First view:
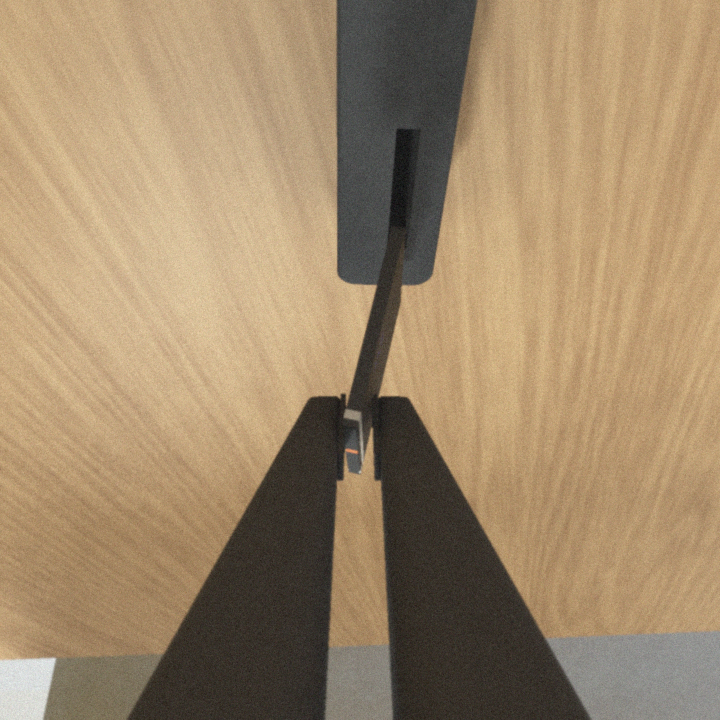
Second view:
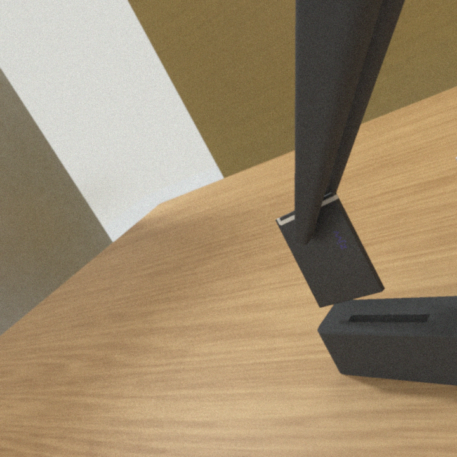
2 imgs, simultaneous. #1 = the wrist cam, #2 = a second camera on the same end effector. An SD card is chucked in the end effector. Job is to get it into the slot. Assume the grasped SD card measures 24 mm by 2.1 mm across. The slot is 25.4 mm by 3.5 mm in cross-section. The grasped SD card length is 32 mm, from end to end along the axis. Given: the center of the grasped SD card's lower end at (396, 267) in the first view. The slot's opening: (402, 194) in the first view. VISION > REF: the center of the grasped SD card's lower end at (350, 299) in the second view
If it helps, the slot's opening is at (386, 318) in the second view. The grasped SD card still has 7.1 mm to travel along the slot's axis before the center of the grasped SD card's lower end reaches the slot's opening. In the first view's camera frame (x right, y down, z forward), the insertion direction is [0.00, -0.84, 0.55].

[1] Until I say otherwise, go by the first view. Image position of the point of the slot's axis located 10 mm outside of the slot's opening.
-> (404, 241)

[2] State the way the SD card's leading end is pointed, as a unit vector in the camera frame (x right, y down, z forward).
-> [0.22, -0.90, 0.37]

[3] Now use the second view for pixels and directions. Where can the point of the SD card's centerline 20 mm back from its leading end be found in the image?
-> (321, 240)

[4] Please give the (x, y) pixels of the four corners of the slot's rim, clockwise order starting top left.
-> (351, 314), (430, 314), (426, 322), (347, 322)

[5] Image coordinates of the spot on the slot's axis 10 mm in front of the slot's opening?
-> (373, 291)

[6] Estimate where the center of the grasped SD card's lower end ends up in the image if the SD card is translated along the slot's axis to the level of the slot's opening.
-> (359, 317)

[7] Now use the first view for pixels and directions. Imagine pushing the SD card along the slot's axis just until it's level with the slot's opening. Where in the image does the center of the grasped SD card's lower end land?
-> (395, 234)

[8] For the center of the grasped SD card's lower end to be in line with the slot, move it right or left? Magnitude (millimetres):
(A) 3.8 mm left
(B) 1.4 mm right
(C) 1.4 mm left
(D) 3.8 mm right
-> B

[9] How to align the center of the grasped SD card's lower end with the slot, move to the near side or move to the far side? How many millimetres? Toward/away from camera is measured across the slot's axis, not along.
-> near side, 9.0 mm

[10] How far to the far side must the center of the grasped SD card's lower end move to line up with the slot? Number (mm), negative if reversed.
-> -9.0

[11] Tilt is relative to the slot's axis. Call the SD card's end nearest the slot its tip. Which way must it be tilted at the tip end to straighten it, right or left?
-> left

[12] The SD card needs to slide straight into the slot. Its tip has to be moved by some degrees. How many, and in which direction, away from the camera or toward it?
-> 10 degrees, away from the camera.
